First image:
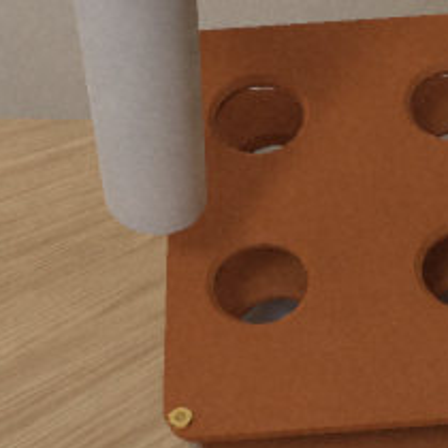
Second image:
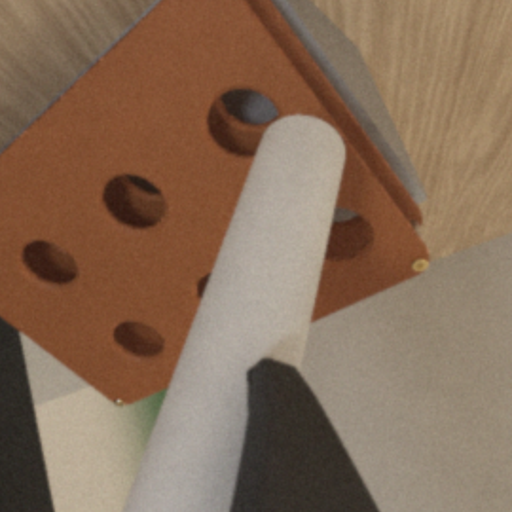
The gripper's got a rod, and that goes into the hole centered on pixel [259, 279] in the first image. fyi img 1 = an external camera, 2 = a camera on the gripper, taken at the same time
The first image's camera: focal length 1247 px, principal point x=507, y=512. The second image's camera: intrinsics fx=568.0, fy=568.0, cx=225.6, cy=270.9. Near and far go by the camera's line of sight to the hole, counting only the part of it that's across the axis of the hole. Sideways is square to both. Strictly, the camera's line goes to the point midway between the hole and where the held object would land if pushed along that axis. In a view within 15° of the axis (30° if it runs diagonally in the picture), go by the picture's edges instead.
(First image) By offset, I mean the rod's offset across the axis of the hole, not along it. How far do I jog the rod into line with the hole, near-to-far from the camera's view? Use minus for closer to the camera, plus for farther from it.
-15.6 mm

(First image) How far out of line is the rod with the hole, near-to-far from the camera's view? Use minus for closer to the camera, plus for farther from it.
+15.6 mm

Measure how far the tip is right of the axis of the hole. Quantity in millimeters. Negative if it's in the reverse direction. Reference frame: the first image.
-18.9
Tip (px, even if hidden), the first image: x=156, y=198
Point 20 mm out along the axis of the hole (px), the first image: x=246, y=238
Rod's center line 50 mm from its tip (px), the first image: x=142, y=57
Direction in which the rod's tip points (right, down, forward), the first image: [-0.18, 0.45, 0.88]
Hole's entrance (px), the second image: x=242, y=127
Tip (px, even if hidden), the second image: x=303, y=149
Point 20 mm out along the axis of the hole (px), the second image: x=234, y=152
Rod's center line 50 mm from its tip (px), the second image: x=269, y=263
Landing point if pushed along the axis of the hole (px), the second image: x=307, y=111
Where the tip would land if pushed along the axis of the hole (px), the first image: x=182, y=258
